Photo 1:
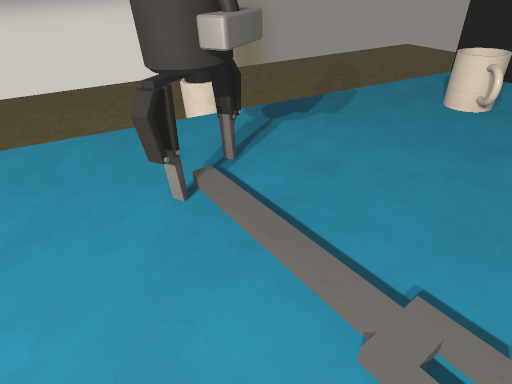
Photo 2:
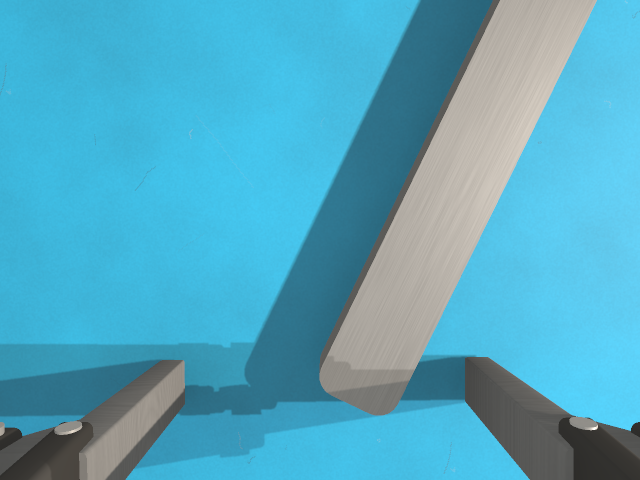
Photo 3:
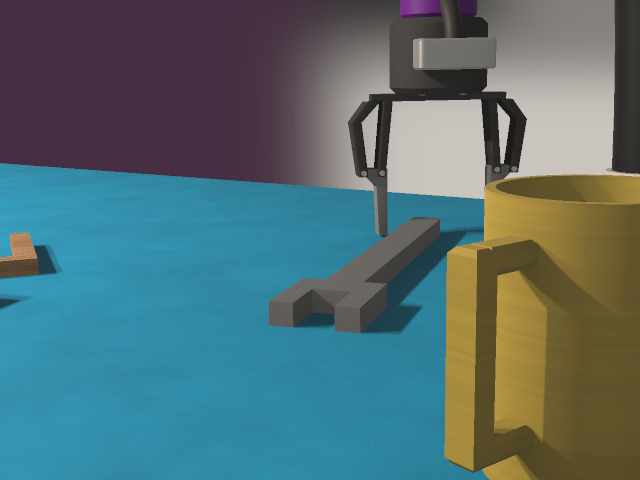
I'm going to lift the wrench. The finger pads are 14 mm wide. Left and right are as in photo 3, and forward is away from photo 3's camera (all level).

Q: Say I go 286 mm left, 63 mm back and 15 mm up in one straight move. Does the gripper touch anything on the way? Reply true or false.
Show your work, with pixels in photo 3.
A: Path of the gripper's tip: (436, 231) to (77, 233)
Height above the table: 2 mm to 17 mm
After 43 mm, a finger hits the wrench at (439, 230).
Answer: true
